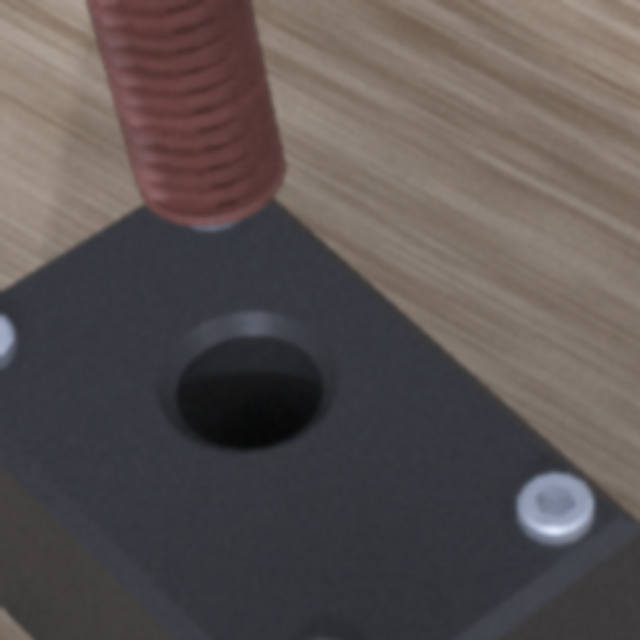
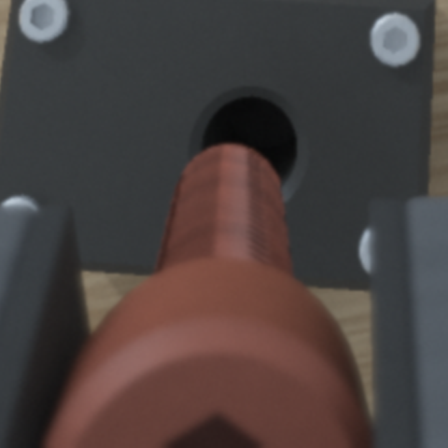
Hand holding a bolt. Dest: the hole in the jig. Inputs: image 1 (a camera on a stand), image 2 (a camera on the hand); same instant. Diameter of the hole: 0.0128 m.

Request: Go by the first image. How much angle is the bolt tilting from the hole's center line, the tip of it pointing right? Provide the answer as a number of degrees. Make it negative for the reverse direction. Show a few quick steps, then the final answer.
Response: Tip at (212, 177)
10 mm back along its center line: (189, 81)
If it were straight, that would be at (195, 87)
The difference has a component of 4.8 px left
At about 13.45 px/mm, that's 4.8 / 13.45 = 0.4 mm
Its back end leans asin(0.4 / 10) = 2° that way, so its tip points right
Final answer: 2
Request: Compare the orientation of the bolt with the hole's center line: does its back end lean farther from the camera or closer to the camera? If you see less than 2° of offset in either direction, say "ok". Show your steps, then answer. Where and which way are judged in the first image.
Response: Tip at (212, 177)
10 mm back along its center line: (189, 81)
If it were straight, that would be at (195, 87)
The difference has a component of 7.3 px farther from the camera
At about 9.51 px/mm, that's 7.3 / 9.51 = 0.8 mm
Its back end leans asin(0.8 / 10) = 5° that way, so its tip points closer to the camera
Final answer: Farther
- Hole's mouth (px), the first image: (248, 381)
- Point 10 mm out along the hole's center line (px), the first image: (233, 308)
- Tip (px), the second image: (227, 201)
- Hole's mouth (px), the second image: (248, 150)
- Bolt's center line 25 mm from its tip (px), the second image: (223, 277)
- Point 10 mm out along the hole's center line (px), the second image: (242, 167)
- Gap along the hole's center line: 26.0 mm
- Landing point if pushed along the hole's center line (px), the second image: (247, 152)
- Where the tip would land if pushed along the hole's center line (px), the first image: (251, 380)
